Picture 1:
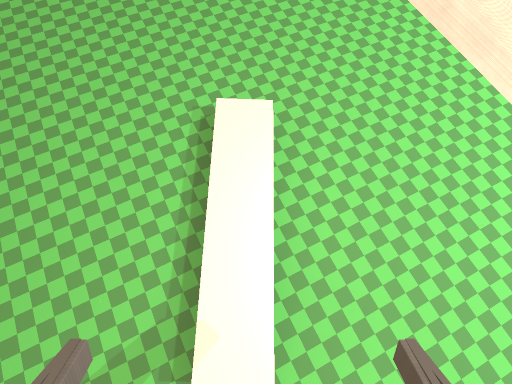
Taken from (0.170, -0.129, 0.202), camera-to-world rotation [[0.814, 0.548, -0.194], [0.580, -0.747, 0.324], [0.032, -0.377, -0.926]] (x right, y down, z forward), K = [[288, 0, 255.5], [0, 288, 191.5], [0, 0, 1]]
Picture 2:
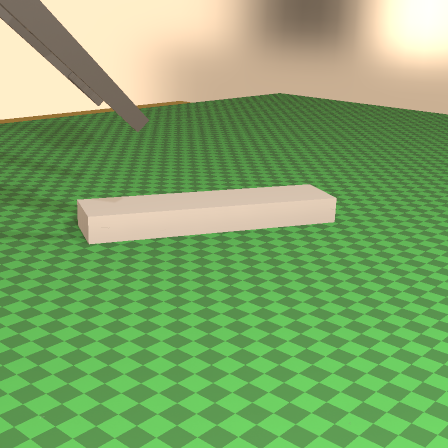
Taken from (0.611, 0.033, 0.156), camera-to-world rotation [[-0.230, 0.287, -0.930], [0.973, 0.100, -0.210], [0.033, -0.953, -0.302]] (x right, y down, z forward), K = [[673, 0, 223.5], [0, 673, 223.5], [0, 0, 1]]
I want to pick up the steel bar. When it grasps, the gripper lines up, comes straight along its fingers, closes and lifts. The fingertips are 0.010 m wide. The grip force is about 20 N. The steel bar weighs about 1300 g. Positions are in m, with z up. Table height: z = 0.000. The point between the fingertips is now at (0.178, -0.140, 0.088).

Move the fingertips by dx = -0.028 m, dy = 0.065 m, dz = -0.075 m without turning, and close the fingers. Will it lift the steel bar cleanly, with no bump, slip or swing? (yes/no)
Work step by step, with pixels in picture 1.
Open fingertips: (190, 220) and (346, 222)
Their height above the table: 0.013 m
Way in: clear.
The fingers overlap it by 0.015 m from their tips.
Width at the pads: 0.044 m
Once gripped, the pads press on it head-on.
Weight: about 1300 g
Center of mass: (240, 220)
The pads can hold that.
Answer: yes
